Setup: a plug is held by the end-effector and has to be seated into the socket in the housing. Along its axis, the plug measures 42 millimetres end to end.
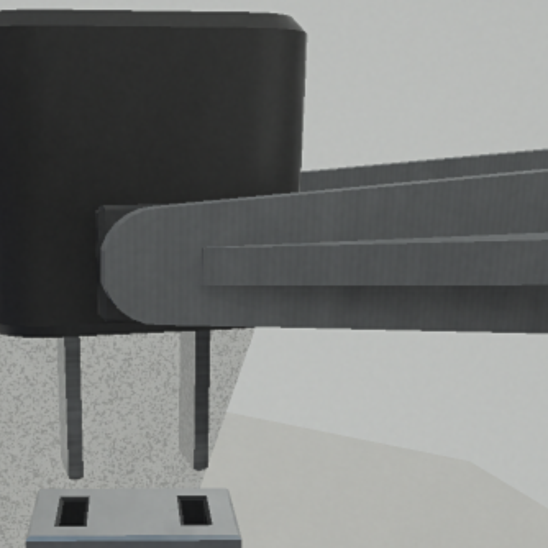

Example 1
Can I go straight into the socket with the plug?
Not yet. Roll the plug 11° clockwise, as seen from its rear end. Then push it straight in.
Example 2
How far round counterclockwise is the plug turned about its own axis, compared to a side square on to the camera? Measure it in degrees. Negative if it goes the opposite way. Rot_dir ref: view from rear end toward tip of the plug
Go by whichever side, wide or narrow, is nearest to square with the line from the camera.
11
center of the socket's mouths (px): [133, 510]
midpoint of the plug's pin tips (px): [133, 466]
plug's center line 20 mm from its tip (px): [131, 270]
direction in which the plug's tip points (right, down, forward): [0.01, 0.95, 0.32]
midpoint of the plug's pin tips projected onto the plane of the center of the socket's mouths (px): [133, 510]
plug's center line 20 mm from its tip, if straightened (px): [131, 270]
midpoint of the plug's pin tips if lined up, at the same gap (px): [133, 466]
